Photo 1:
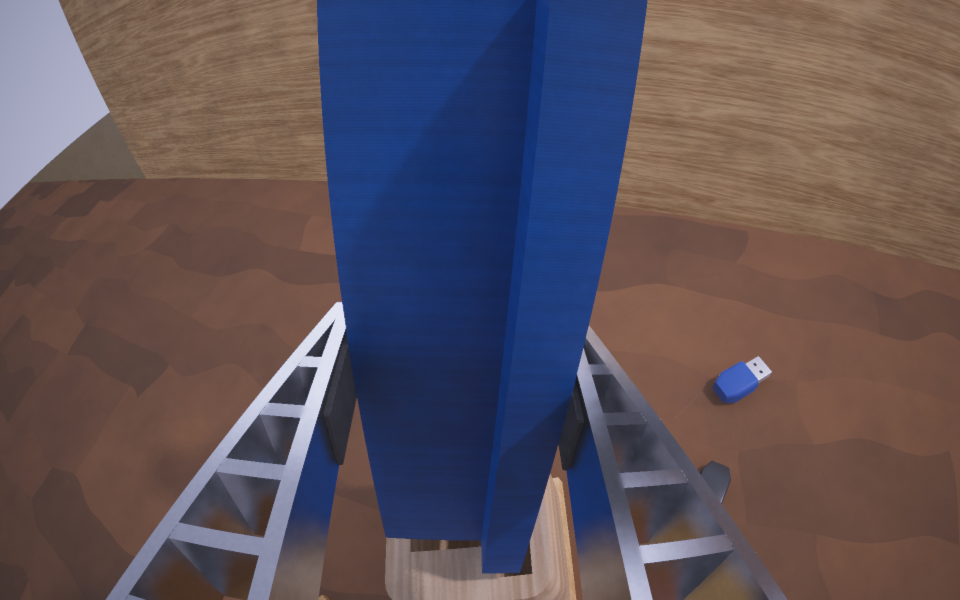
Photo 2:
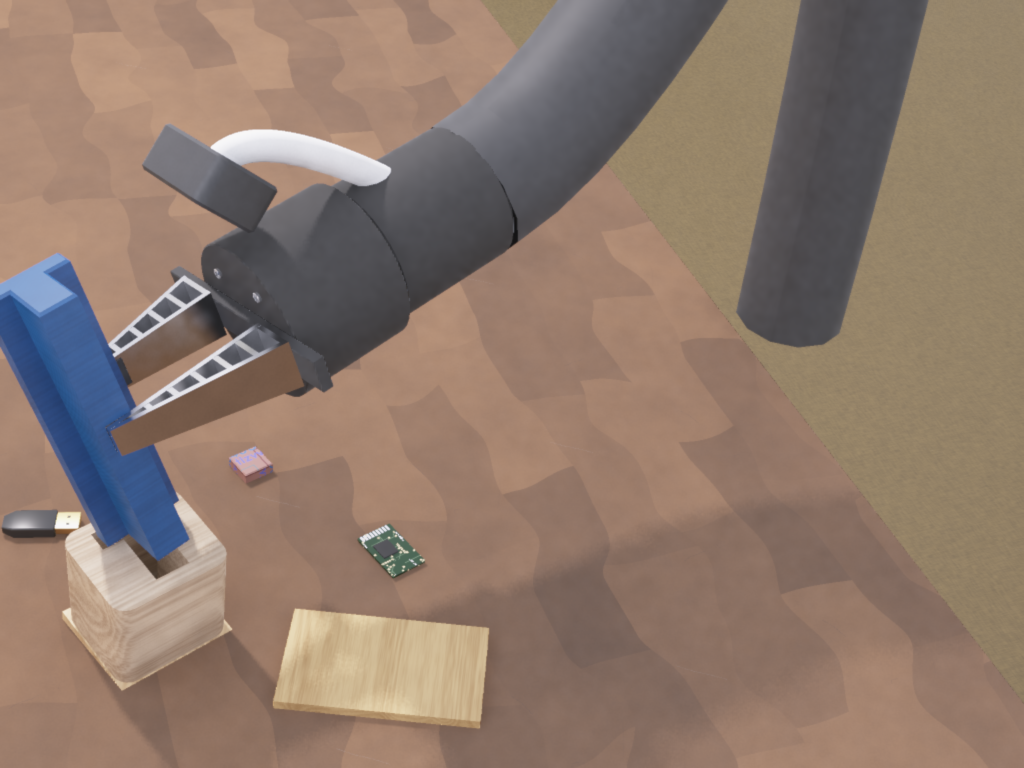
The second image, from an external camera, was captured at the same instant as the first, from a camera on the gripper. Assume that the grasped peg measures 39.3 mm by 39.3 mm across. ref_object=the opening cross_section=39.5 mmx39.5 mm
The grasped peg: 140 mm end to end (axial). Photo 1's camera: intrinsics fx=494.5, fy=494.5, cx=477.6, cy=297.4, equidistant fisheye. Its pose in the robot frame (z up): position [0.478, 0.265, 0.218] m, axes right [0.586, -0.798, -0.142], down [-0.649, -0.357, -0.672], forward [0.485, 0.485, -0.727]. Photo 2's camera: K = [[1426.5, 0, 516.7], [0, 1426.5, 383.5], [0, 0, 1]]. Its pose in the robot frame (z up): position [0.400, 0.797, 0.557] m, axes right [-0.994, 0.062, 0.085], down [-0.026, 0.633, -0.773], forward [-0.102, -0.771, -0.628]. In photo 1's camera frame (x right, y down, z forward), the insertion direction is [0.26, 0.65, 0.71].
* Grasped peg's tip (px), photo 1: (451, 517)
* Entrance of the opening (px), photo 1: (467, 522)
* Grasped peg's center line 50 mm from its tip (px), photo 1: (453, 415)
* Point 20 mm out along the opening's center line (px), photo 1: (448, 503)
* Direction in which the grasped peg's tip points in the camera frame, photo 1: [-0.05, 0.81, 0.59]
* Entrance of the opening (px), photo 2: (150, 543)
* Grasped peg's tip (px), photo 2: (154, 533)
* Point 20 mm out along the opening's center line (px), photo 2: (149, 516)
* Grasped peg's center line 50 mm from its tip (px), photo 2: (116, 453)
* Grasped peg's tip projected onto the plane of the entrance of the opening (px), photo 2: (154, 545)
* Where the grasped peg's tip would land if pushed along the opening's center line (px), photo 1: (460, 525)
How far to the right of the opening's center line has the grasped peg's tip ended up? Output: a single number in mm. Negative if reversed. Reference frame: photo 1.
-2
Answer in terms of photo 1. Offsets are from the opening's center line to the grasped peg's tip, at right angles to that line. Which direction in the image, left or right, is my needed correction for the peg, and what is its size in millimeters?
Right, 2 mm
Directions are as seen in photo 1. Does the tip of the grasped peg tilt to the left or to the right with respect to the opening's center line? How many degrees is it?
Left, 18°
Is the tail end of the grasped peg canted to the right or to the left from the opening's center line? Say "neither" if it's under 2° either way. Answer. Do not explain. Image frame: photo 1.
Right
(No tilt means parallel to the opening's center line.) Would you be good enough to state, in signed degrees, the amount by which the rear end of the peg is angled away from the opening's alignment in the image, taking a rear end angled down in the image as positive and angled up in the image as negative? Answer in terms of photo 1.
-12°
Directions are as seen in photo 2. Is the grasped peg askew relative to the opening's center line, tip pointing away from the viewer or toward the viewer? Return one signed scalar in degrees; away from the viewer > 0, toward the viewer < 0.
-10
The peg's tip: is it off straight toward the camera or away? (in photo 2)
Toward, by 10°.
